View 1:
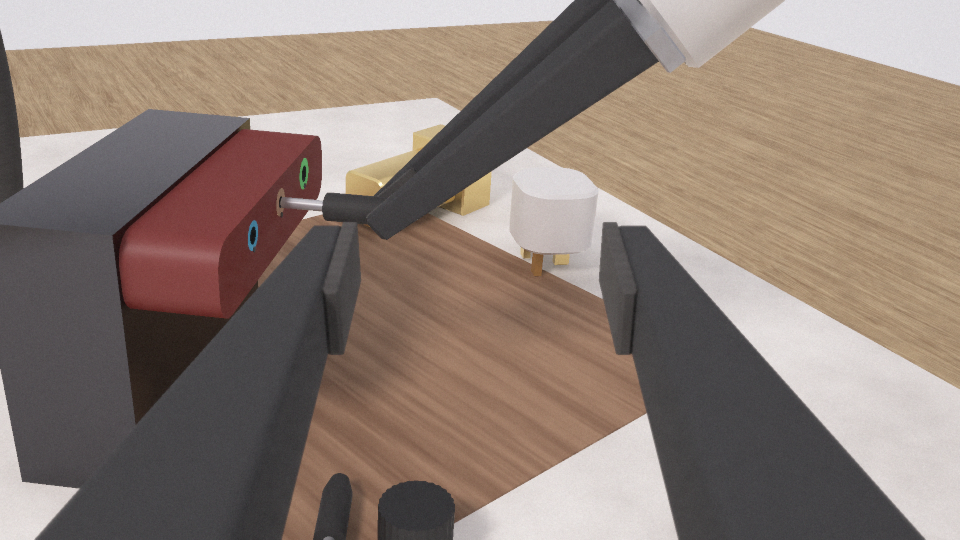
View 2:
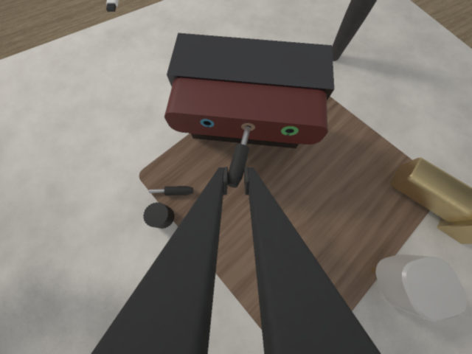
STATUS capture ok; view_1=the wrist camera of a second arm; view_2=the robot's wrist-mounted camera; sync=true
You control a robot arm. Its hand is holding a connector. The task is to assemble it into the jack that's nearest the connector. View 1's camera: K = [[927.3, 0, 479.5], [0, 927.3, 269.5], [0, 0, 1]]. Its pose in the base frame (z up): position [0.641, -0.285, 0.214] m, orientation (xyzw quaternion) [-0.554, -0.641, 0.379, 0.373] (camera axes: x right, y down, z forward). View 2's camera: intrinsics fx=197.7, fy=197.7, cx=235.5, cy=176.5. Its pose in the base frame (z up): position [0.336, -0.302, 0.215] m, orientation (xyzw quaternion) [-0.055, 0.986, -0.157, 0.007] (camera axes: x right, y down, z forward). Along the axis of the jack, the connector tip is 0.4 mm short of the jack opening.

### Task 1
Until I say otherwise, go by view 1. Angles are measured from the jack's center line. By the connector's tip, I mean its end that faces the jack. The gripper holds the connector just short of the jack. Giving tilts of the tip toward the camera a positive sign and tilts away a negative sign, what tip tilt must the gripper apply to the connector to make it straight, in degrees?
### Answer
+9°
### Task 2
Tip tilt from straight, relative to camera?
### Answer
9° away from the camera.
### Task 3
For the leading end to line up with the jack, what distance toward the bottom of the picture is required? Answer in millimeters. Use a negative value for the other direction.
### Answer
0
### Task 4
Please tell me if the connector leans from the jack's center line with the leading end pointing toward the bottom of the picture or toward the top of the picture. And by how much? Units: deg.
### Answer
0°
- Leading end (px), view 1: [281, 202]
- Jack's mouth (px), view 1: [280, 202]
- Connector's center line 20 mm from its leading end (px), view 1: [332, 207]
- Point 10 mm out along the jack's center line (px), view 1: [307, 204]
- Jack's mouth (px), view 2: [248, 127]
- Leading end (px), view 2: [248, 127]
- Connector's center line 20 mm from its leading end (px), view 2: [241, 150]
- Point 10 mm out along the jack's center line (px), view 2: [246, 138]
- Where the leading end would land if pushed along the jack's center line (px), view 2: [248, 127]
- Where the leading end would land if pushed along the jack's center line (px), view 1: [280, 202]
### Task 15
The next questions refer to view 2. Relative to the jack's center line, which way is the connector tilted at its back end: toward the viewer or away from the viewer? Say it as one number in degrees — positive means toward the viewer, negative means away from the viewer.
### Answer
4
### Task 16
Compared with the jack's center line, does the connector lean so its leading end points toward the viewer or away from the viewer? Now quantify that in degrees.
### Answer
Away, 4°
